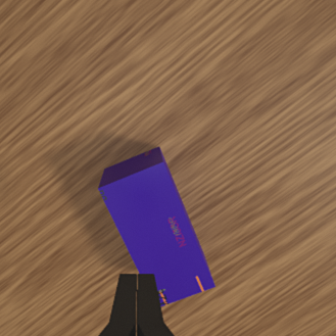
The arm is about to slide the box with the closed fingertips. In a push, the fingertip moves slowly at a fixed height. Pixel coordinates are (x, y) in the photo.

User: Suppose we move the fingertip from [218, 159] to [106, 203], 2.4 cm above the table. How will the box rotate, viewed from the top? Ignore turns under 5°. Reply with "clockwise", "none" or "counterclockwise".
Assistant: counterclockwise
